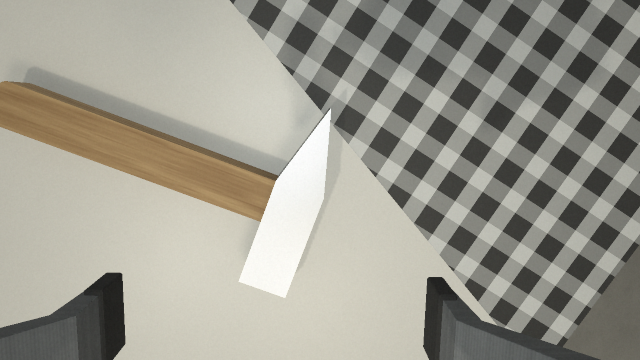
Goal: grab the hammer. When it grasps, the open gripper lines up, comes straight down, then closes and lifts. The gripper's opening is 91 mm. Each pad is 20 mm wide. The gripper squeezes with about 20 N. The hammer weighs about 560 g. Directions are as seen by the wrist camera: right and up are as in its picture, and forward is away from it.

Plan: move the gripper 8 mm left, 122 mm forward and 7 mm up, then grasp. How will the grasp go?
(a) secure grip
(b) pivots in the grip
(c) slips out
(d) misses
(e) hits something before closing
a
